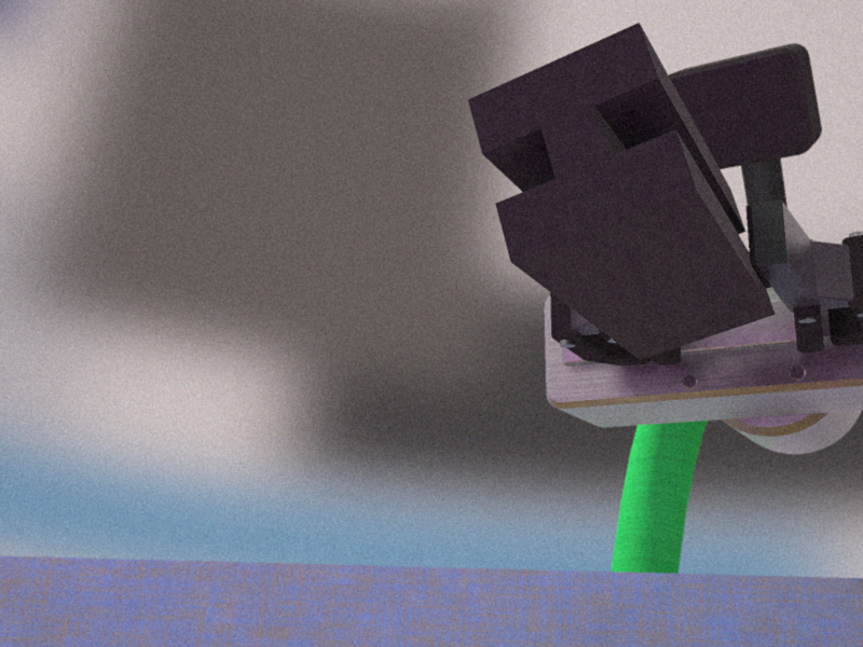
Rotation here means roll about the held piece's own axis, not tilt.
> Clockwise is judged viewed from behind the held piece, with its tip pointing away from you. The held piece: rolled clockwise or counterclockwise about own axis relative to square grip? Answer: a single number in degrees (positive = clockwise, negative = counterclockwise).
14
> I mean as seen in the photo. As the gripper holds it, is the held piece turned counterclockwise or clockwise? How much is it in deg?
Counterclockwise, 14 degrees
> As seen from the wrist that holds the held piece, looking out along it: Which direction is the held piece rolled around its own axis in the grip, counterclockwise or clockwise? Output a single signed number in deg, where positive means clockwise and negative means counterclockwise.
14
